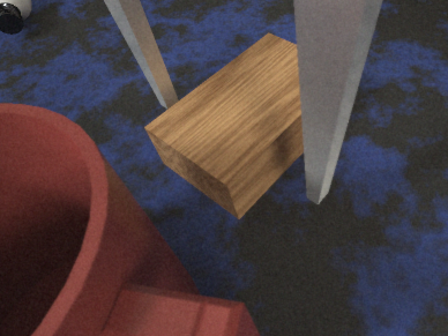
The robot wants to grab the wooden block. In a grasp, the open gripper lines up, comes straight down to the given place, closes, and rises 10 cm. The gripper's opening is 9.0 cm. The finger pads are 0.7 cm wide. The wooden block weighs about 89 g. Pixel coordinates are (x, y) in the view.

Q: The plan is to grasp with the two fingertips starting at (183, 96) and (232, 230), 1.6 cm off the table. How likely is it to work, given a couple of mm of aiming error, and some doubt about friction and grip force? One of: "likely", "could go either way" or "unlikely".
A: could go either way
